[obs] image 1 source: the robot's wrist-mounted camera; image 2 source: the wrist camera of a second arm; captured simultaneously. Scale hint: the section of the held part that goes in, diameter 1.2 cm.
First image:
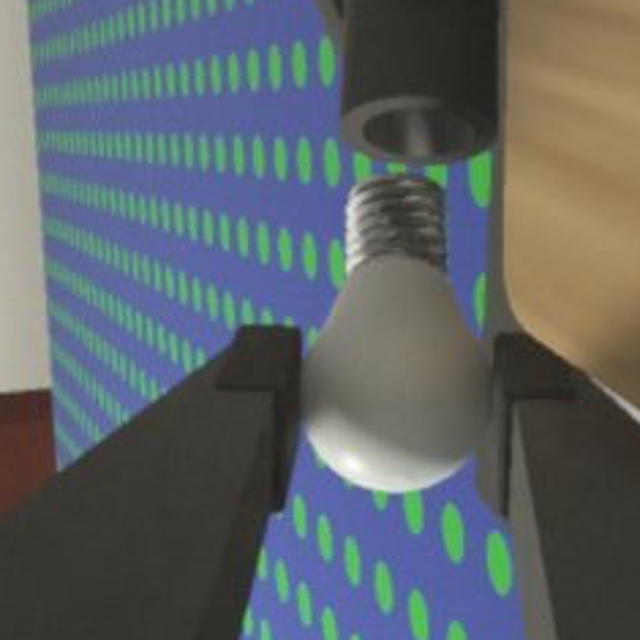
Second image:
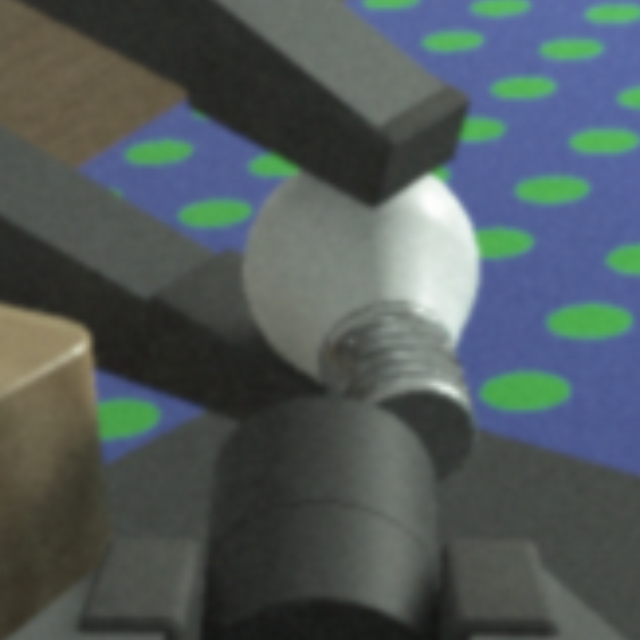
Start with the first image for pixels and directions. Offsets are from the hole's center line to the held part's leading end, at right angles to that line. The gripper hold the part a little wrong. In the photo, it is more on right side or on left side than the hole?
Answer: Left side

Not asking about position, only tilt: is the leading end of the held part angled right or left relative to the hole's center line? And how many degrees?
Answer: 1 degree left

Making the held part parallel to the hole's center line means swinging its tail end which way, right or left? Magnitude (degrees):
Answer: 1 degree left

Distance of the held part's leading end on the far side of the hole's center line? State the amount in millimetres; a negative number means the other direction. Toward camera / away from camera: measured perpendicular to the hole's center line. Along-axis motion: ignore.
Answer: 7

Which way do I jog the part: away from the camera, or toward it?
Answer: toward

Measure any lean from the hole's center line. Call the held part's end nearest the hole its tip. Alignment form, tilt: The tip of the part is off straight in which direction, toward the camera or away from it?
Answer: The tip is off straight by 9° away from the camera.

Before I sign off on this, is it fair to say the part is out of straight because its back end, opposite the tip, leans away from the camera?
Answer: No
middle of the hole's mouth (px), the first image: [418, 133]
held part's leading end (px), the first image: [398, 196]
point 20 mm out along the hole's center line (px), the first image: [413, 297]
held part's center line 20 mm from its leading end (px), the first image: [396, 348]
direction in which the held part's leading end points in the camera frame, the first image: [0.01, -0.85, 0.53]
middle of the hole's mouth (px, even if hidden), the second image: [322, 484]
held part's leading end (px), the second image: [410, 441]
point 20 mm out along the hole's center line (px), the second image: [324, 341]
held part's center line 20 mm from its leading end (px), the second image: [370, 303]
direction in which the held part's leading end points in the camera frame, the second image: [0.14, 0.61, -0.78]
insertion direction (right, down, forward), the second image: [-0.02, 0.61, -0.79]
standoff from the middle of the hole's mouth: 5 mm
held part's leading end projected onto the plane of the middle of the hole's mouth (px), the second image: [411, 478]
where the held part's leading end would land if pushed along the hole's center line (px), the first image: [399, 158]

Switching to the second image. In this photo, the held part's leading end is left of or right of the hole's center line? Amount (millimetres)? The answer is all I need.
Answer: 7 mm right
